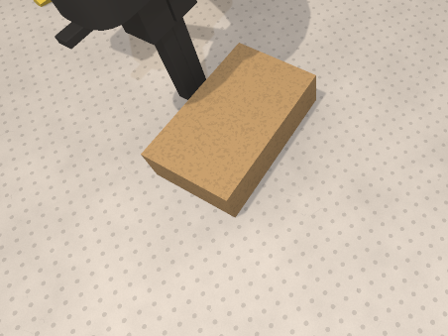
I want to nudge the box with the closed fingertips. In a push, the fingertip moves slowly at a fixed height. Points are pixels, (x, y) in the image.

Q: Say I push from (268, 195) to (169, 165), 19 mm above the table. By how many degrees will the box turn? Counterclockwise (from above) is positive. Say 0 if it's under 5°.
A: -41

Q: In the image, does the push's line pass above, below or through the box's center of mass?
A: Below it

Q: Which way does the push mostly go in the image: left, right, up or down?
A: left
